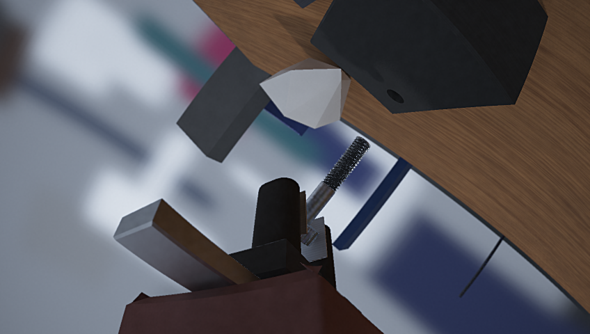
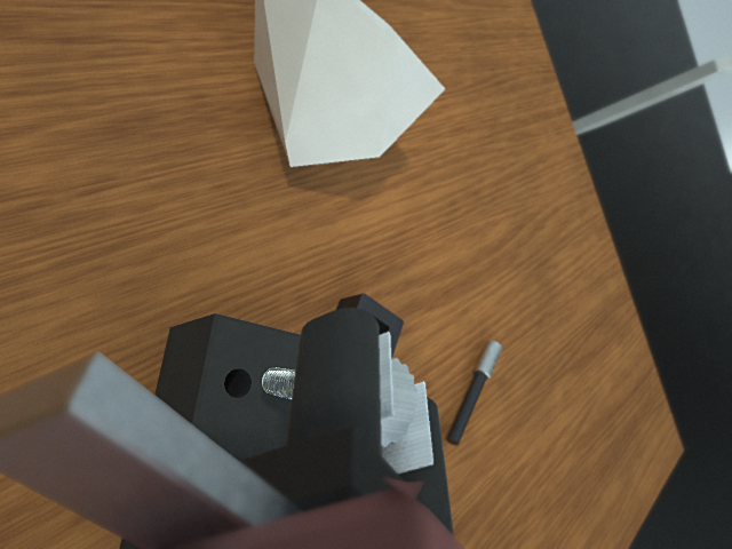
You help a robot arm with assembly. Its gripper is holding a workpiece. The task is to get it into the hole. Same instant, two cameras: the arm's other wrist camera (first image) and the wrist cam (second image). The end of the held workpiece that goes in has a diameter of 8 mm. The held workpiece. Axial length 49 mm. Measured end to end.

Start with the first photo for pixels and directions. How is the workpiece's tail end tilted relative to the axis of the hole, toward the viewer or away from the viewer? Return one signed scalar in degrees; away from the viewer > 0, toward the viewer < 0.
-6
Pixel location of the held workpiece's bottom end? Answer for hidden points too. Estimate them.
(363, 141)
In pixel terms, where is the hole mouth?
(395, 96)
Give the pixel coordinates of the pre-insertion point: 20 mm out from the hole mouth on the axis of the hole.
(370, 130)
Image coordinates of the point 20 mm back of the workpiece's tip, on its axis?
(335, 177)
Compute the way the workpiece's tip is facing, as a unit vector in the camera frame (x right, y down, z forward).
[0.63, -0.77, 0.07]
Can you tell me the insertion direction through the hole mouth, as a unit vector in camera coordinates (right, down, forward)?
[0.62, -0.79, -0.03]
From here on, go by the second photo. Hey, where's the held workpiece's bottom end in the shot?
(273, 380)
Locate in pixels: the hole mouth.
(238, 383)
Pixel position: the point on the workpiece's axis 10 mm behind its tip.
(291, 384)
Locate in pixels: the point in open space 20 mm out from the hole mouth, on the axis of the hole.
(266, 382)
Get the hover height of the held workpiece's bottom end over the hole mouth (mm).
25.8
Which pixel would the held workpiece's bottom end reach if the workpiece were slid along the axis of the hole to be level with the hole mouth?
(235, 382)
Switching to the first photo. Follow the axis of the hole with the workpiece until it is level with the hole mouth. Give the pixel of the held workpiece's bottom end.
(396, 97)
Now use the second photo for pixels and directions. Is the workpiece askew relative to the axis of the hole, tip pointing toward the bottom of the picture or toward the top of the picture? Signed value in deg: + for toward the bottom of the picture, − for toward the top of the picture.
-6
